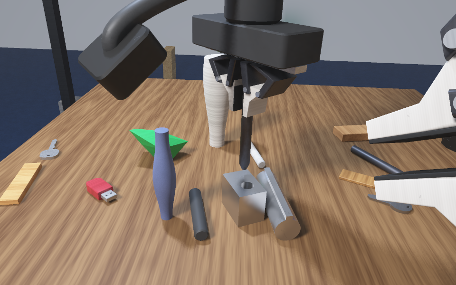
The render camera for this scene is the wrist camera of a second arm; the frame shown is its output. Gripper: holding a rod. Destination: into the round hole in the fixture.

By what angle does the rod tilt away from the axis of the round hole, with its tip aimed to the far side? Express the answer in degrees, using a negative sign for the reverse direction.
0.0
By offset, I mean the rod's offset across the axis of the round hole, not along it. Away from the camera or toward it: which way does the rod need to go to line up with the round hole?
toward
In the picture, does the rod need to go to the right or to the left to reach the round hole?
It needs to go to the right.
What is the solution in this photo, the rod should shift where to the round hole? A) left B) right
B
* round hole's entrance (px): (247, 185)
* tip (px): (244, 168)
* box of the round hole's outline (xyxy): [240, 181, 253, 189]
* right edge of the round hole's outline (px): (253, 185)
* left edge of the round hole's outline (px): (240, 184)
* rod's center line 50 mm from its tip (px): (246, 123)
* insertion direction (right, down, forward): [-0.03, 0.89, 0.45]
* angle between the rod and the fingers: 0.0°
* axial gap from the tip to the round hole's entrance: 7 mm
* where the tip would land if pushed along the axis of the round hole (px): (243, 174)
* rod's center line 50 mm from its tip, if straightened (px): (246, 123)
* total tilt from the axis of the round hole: 0.0°
